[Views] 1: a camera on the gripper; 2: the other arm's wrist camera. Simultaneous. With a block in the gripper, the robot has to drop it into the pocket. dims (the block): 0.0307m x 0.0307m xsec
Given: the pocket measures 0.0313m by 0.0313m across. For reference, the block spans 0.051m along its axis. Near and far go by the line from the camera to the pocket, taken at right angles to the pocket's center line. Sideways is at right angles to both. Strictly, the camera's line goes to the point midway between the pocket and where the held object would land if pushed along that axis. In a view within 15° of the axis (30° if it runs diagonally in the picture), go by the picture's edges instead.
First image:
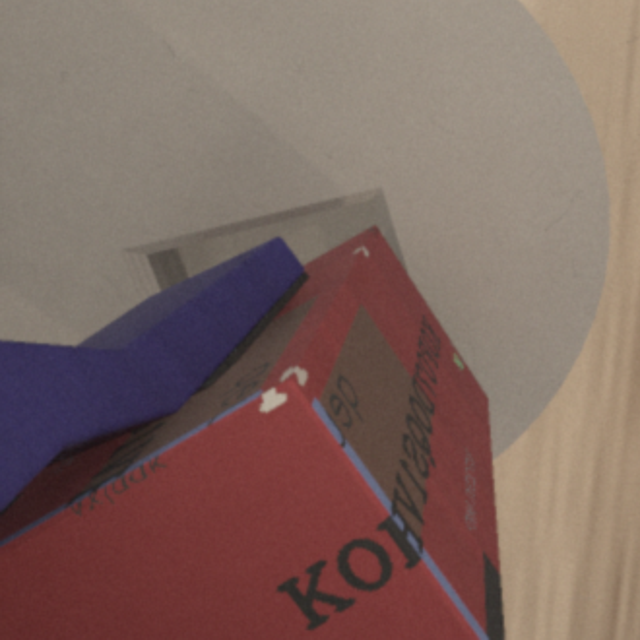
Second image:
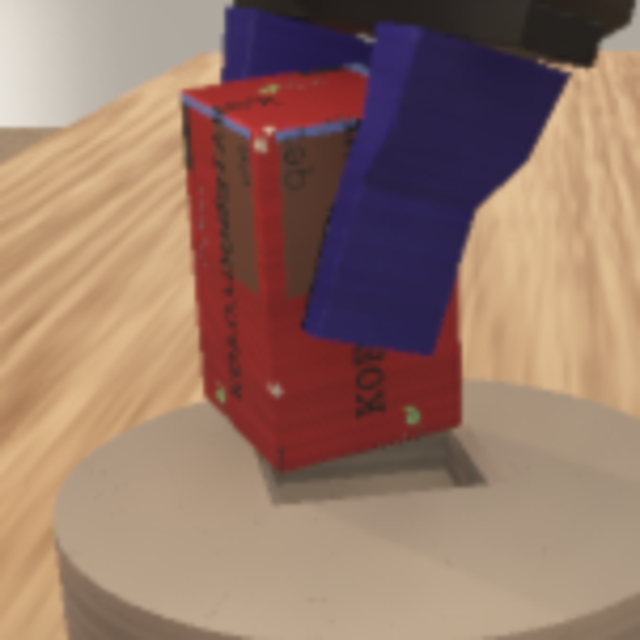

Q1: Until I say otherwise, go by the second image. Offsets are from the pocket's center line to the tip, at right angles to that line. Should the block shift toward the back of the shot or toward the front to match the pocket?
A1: Toward the front
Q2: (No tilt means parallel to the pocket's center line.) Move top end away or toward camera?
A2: away
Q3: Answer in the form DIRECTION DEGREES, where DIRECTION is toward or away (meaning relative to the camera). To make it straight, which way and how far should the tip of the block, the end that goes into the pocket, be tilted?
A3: toward 5
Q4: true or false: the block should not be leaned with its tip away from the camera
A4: true
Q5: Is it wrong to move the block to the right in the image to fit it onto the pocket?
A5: No
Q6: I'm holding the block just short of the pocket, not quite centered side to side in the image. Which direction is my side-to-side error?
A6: Leftward.
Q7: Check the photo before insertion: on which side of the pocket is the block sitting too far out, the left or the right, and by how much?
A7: The left, 6.2 mm
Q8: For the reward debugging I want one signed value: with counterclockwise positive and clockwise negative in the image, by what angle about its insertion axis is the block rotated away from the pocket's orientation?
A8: 16°
